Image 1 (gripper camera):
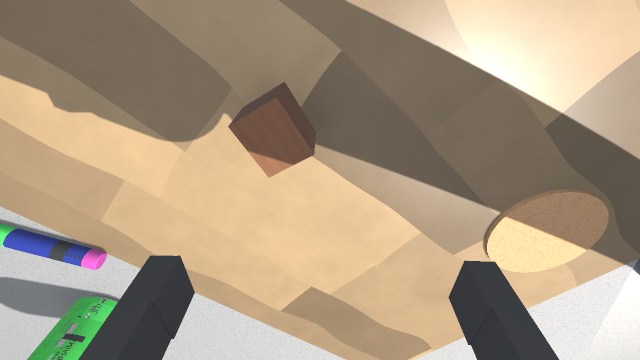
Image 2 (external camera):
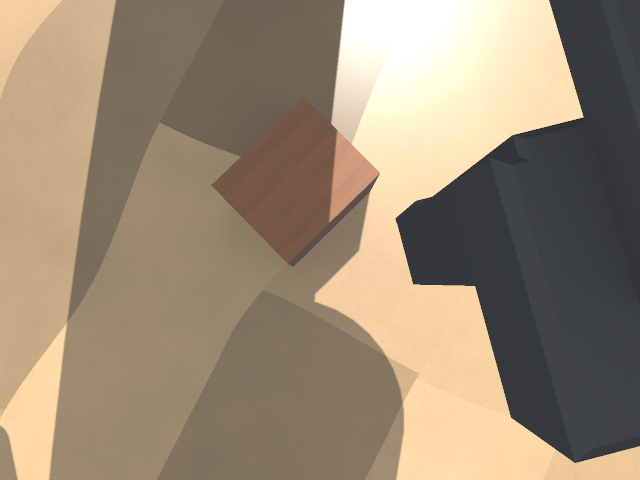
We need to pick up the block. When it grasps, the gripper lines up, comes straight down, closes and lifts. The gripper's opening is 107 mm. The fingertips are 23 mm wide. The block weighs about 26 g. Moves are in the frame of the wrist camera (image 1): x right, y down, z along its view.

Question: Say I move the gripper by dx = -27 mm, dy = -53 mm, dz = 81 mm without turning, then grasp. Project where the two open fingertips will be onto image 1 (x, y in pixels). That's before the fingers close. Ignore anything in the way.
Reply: [204, 159] and [358, 161]

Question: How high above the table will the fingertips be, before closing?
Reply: 10 mm

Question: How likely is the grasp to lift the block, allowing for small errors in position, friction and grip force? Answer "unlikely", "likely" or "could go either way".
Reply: unlikely

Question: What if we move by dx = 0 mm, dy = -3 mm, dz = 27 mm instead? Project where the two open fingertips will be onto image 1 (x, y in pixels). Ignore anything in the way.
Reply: [214, 248] and [427, 252]

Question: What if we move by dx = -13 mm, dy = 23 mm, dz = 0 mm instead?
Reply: [156, 332] and [423, 338]
